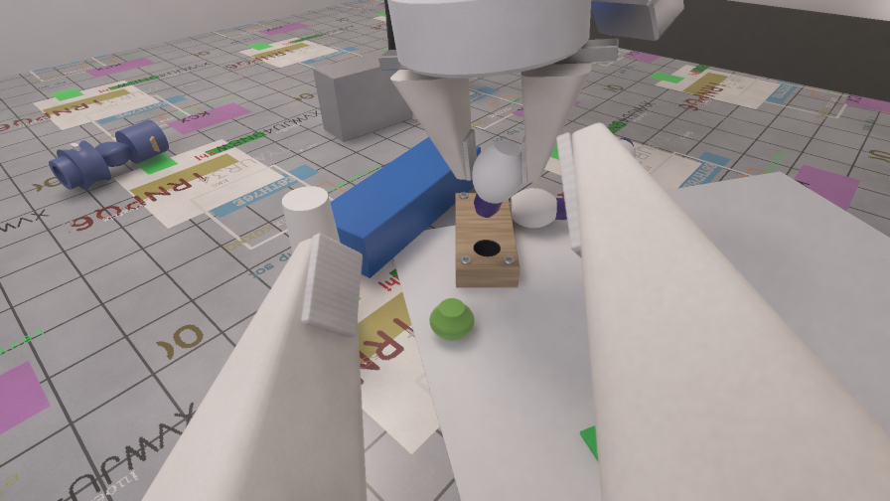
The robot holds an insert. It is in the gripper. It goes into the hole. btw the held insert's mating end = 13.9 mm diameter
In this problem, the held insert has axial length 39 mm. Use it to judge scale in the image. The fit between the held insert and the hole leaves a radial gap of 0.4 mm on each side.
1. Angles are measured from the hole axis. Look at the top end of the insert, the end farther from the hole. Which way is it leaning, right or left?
Right

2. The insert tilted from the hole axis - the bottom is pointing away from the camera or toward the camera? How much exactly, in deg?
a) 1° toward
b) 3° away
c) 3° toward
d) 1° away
b

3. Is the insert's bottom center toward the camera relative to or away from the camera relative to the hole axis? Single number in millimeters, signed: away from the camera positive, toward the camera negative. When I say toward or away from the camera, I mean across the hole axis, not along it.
-4

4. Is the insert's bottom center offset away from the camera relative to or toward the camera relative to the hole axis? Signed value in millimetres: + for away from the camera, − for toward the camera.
-4

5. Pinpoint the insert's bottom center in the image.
(484, 211)

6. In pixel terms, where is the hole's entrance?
(486, 247)

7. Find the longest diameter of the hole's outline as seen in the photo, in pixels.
26 px

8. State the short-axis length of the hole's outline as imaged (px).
16 px

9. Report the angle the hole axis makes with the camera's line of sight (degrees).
51°

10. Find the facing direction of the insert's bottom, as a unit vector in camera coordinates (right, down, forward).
[-0.22, 0.72, 0.66]

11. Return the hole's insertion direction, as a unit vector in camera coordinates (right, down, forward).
[0.01, 0.78, 0.62]

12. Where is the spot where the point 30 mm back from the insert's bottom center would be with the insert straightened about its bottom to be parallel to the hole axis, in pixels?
(486, 160)

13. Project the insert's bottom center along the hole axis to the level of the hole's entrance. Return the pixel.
(482, 251)

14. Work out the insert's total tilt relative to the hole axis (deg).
14°
